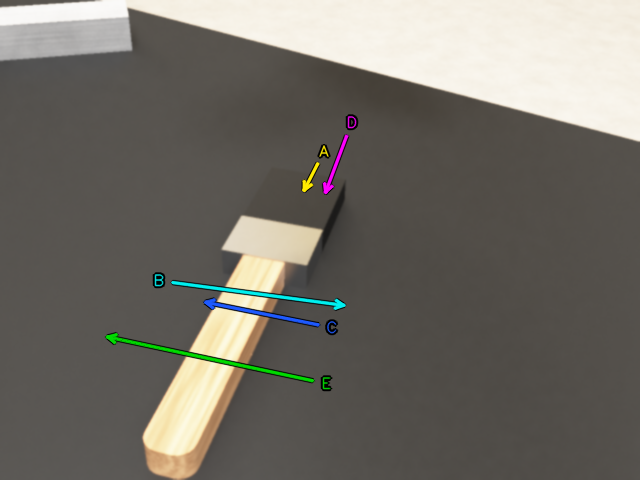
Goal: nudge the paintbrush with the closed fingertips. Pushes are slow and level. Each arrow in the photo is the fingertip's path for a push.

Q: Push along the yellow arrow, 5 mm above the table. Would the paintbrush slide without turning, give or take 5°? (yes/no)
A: yes
